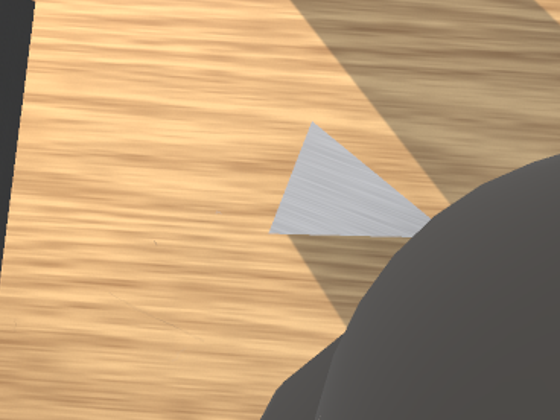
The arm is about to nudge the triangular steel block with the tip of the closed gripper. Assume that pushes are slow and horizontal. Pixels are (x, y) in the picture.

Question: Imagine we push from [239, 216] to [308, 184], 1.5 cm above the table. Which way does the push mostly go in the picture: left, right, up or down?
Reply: right

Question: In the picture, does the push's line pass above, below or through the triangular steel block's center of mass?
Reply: Above it

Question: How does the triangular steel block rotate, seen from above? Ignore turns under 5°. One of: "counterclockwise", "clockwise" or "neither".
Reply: clockwise
